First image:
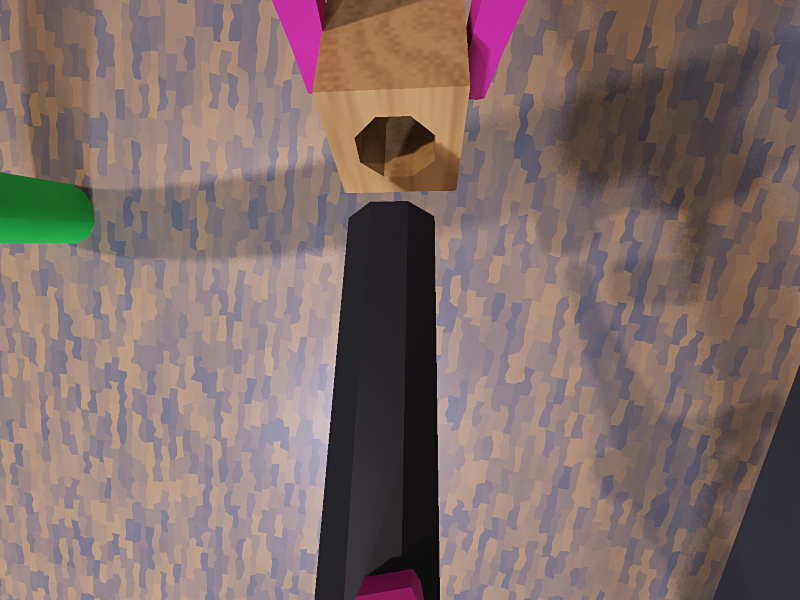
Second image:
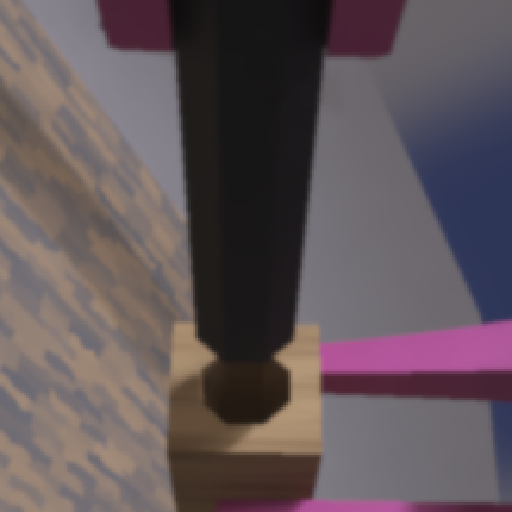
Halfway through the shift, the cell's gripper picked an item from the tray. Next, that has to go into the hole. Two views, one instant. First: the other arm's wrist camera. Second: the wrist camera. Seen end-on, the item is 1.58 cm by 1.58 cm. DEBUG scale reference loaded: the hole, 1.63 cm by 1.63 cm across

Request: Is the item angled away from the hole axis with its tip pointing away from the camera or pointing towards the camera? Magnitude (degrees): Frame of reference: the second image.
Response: 0 deg
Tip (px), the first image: (392, 227)
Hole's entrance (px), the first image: (395, 149)
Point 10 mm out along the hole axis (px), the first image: (394, 188)
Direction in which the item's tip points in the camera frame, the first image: [0.02, -0.93, 0.36]
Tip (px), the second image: (245, 322)
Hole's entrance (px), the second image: (245, 385)
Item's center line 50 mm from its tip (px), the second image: (250, 37)
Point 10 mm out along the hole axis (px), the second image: (246, 354)
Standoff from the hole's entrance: 18.7 mm
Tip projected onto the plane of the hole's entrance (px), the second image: (244, 385)
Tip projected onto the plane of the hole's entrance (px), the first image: (395, 150)
